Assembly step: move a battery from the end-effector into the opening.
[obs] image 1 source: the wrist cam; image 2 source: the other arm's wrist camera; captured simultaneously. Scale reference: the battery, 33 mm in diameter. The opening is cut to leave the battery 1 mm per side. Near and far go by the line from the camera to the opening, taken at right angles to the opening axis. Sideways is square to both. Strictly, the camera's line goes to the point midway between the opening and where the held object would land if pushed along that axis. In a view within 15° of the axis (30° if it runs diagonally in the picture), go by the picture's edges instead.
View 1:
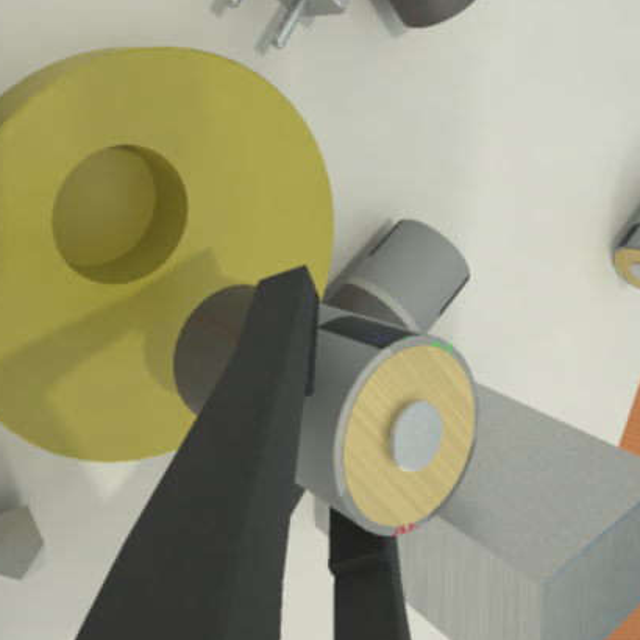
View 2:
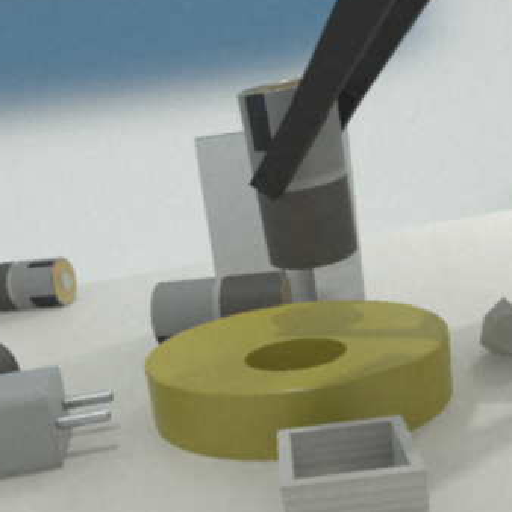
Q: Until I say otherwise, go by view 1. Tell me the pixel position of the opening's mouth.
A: (124, 215)
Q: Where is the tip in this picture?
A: (237, 353)
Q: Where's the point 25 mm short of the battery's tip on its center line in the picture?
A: (295, 380)
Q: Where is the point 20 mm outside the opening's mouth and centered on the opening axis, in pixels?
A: (160, 231)
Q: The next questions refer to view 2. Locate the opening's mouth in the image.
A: (295, 353)
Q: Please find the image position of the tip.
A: (313, 254)
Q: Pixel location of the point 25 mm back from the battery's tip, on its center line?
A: (302, 188)
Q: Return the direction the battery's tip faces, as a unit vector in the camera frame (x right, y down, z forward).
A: [0.19, 0.90, 0.39]
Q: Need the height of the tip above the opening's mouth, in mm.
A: 27.0
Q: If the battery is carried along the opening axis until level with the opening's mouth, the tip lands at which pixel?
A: (321, 324)
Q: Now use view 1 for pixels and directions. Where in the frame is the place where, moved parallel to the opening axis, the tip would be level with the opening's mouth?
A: (183, 319)
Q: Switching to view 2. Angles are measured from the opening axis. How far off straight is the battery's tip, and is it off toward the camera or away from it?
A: 7°, away from the camera
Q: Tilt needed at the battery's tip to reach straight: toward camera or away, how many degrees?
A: Toward, 7°
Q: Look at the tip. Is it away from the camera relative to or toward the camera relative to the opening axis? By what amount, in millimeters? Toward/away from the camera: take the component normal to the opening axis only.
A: 32.8 mm away
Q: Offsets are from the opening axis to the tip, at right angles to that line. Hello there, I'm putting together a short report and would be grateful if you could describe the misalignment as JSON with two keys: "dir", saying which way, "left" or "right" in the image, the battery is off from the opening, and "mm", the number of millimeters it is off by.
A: {"dir": "right", "mm": 10.6}
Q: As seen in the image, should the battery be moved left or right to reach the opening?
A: Left
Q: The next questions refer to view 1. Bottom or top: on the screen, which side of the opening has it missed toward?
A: bottom
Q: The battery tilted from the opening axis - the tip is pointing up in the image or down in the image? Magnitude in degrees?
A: 4° down
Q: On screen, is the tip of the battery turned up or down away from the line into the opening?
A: down
